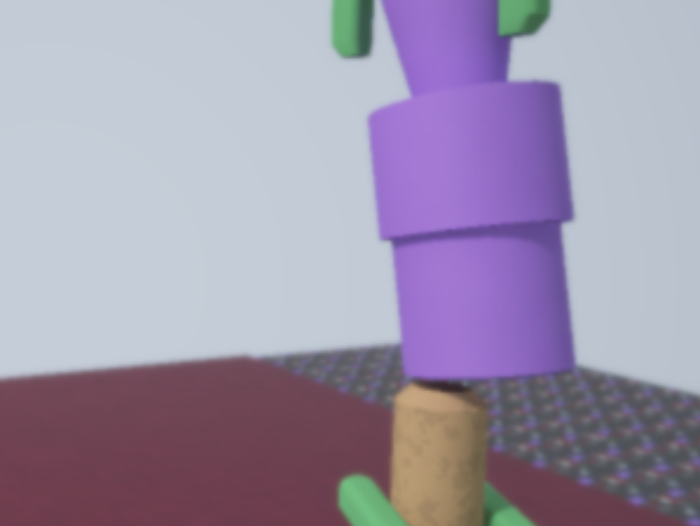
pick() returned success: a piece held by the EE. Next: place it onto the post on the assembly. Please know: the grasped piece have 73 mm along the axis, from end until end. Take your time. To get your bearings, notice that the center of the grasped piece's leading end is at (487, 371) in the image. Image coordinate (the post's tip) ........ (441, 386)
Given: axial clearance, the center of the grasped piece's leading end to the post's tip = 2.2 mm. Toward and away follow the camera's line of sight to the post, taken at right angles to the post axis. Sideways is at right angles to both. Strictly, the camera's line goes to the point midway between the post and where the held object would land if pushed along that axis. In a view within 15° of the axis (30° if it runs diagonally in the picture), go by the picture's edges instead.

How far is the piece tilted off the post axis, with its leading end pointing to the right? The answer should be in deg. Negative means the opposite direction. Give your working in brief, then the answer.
Leading end at (487, 371)
30 mm back along its center line: (463, 143)
If it were straight, that would be at (497, 139)
The difference has a component of 33.5 px to the left
At about 8.62 px/mm, that's 33.5 / 8.62 = 3.9 mm
Its tail end leans asin(3.9 / 30) = 7° that way, so its leading end points to the right
Answer: 7
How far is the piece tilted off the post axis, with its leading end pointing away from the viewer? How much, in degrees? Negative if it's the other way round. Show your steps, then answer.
If it were straight, the piece would be seen about 80° from end-on
It's seen about 84° from end-on
Its tail end leans 84 - 80 = 4° away from the viewer, so its leading end points toward the viewer
Answer: -4
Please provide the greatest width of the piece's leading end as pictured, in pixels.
172
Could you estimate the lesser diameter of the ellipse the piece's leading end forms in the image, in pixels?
15
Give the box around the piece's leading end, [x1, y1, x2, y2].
[404, 363, 576, 380]
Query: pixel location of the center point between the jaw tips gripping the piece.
(429, 46)
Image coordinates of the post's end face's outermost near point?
(440, 392)
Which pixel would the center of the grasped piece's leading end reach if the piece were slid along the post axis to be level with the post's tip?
(486, 387)
